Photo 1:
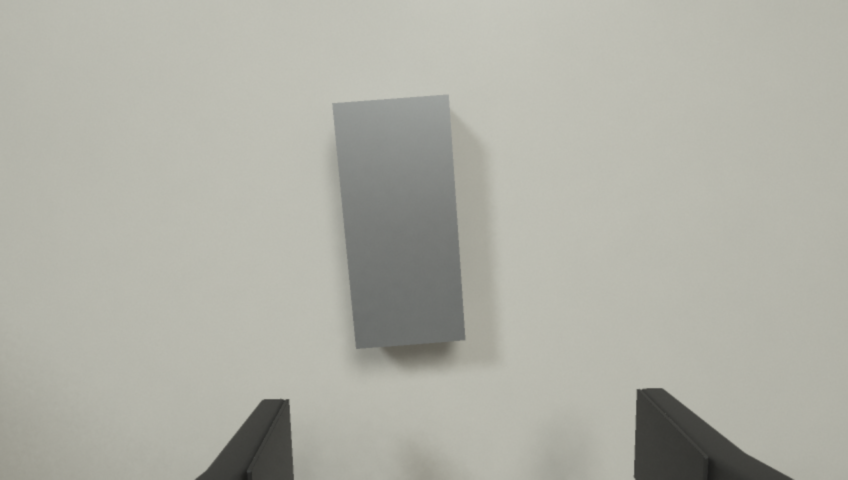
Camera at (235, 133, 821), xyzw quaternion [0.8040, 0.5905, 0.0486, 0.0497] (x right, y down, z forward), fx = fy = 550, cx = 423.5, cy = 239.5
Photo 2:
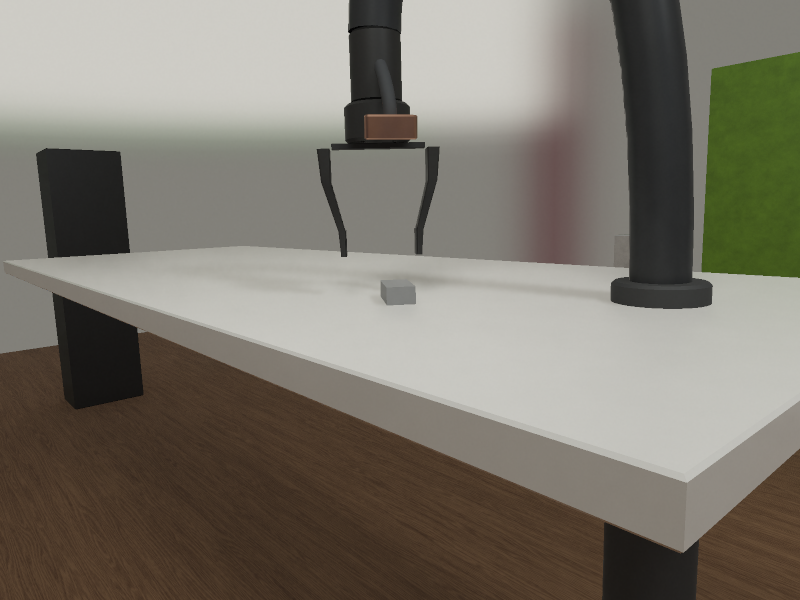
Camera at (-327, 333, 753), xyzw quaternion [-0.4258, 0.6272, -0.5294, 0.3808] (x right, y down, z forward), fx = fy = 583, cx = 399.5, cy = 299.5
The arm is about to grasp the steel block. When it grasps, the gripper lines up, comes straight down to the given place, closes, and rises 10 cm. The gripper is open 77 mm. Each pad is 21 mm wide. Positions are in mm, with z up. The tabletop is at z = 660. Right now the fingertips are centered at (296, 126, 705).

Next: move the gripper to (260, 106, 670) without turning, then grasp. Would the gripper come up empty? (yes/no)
no
